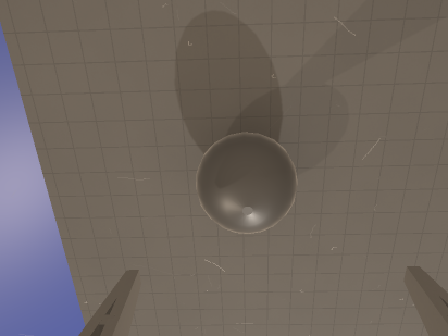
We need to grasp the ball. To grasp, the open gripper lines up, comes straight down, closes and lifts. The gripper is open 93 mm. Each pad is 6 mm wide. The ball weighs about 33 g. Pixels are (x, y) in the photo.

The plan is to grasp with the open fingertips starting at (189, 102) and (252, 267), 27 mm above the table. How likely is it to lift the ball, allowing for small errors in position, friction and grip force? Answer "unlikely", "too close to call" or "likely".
too close to call
